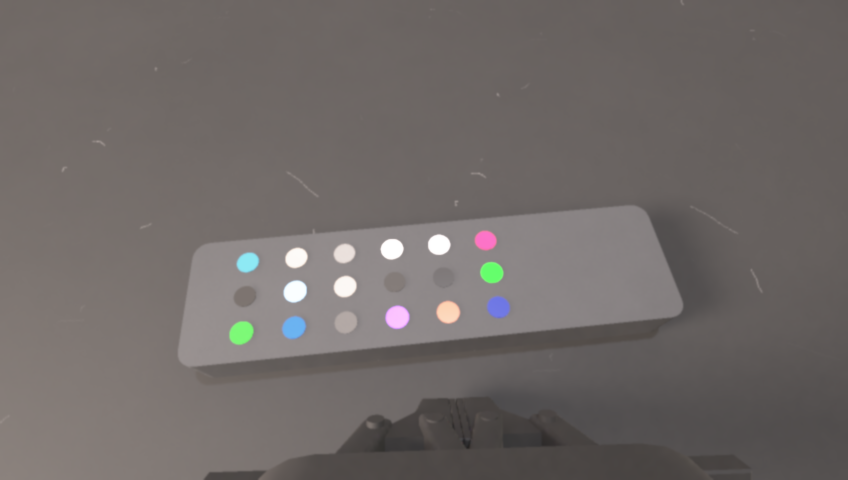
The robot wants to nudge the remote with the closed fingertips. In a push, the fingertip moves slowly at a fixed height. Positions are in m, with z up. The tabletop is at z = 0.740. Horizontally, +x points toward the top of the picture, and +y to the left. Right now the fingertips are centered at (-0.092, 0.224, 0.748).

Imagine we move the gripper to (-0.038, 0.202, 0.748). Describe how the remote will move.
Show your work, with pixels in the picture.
The push goes from (456, 420) to (513, 255).
In the picture, it goes mostly up.
The center of mass is at (430, 288).
The push's line passes right of the center of mass.
Pushing up, right of the center of mass, turns it counterclockwise.
Answer: It slides, and turns counterclockwise by about 25° (seen from above).
